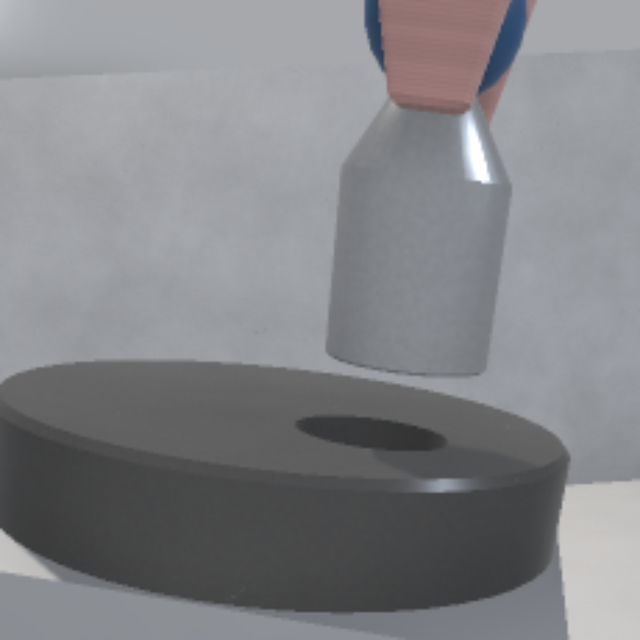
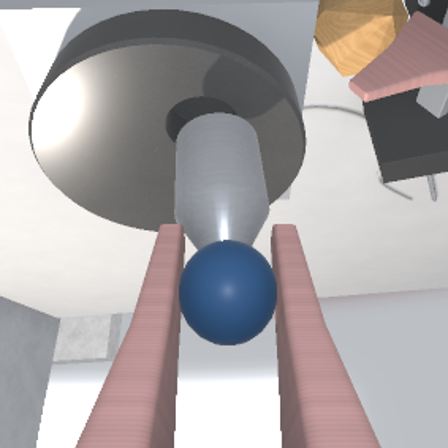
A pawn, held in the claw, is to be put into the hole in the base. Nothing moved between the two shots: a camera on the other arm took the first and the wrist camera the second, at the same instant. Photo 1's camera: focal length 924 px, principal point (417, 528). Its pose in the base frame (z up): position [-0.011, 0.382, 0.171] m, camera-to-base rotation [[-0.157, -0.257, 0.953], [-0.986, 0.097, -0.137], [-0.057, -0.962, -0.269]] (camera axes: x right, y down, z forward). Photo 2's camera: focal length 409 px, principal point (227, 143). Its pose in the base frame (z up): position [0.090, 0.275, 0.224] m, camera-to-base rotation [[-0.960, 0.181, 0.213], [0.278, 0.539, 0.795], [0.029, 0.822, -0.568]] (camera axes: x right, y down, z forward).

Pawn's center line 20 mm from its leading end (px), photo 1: (423, 209)
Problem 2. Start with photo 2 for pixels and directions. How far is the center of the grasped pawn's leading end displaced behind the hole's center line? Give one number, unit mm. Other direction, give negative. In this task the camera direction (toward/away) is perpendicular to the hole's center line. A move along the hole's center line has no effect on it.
-4.3
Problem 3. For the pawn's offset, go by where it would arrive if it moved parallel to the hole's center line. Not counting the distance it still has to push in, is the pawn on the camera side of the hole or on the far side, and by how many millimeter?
On the camera side, 4.3 mm.
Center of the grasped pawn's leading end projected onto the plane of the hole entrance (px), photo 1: (395, 441)
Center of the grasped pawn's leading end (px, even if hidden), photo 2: (217, 142)
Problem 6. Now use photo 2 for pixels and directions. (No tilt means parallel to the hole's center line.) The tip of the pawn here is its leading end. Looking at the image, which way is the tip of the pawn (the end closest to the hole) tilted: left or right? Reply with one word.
left
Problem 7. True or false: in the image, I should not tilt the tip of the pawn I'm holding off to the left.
True
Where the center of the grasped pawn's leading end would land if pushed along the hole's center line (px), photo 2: (216, 115)
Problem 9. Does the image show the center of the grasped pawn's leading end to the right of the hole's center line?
Yes
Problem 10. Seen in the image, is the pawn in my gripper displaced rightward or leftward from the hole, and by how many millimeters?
Rightward, 4.2 mm
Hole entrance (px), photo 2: (202, 126)
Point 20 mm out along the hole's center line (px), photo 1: (388, 293)
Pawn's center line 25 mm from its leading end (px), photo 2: (222, 217)
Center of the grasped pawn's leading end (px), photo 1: (406, 361)
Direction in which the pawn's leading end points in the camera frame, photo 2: [-0.07, -0.71, 0.71]
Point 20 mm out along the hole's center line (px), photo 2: (201, 175)
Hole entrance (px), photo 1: (372, 432)
